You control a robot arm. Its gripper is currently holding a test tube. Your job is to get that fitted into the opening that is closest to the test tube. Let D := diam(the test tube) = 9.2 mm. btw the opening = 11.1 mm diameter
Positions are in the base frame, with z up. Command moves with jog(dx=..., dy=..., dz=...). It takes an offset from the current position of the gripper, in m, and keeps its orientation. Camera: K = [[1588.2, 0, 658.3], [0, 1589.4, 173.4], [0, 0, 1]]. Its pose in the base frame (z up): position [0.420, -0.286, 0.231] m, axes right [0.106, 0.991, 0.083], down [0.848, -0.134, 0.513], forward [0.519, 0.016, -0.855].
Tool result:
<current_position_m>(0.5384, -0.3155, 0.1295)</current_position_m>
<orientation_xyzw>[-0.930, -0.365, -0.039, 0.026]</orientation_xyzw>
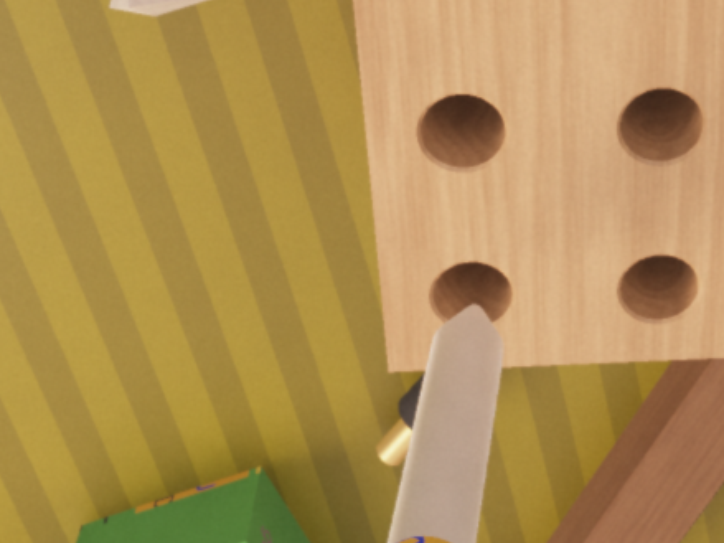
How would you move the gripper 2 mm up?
jog(dx=0.0000, dy=0.0000, dz=0.0020)
